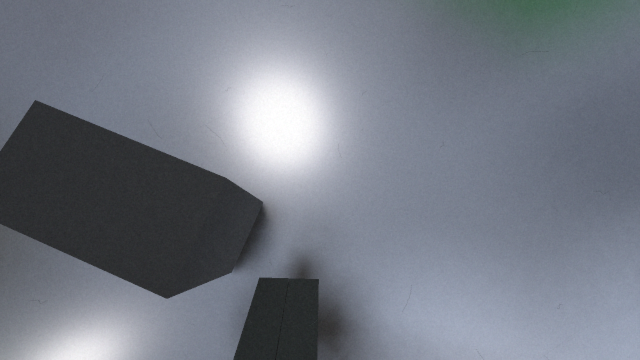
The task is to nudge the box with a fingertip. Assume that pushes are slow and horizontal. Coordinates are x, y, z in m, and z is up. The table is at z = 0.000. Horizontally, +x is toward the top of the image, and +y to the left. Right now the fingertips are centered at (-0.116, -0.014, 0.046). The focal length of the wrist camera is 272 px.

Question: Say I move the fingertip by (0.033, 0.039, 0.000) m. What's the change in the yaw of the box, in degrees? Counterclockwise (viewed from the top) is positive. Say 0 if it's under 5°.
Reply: 16

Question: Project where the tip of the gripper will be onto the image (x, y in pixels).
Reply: (187, 198)
